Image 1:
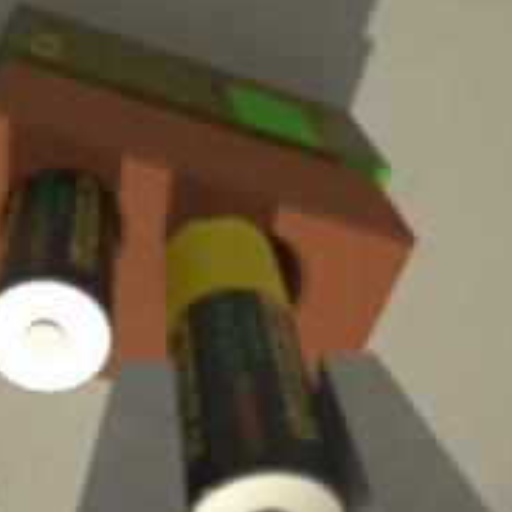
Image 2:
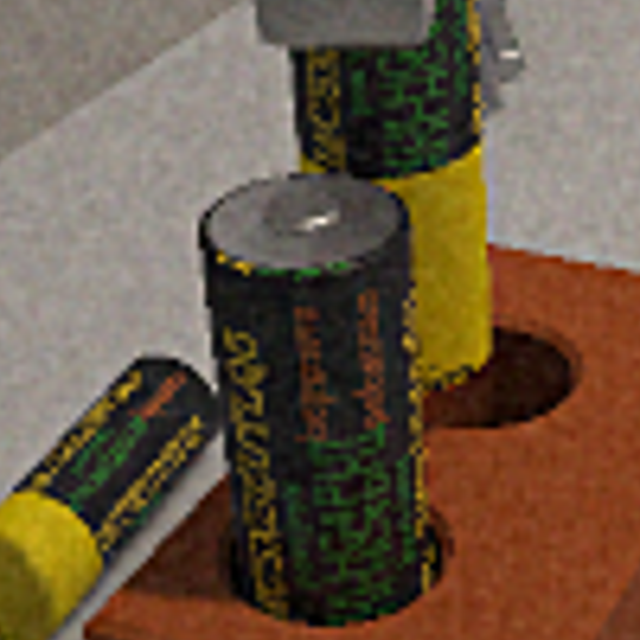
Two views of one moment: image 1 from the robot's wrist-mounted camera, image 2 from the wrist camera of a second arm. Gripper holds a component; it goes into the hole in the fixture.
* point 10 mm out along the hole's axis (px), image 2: (475, 289)
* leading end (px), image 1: (217, 265)
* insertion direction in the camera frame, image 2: [0.03, 0.92, 0.39]
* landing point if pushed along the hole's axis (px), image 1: (214, 248)
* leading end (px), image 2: (403, 348)
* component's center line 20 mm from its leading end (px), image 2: (392, 179)
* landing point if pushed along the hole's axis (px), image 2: (406, 397)

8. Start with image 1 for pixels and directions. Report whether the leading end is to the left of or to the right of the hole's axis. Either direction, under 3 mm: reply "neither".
left

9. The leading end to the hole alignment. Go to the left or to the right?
right
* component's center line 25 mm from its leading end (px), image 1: (232, 343)

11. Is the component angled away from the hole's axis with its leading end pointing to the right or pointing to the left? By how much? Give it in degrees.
1° right
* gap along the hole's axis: 6 mm

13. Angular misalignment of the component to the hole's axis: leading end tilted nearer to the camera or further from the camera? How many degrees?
0°

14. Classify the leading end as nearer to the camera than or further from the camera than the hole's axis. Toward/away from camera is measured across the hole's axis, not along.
nearer

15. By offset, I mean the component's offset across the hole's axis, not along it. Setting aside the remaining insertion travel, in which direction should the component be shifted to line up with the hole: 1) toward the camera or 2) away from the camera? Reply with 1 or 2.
2
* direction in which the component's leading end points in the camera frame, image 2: [0.03, 0.92, 0.40]
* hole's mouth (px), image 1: (246, 285)
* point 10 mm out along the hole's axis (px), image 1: (253, 313)
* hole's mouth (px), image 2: (479, 368)
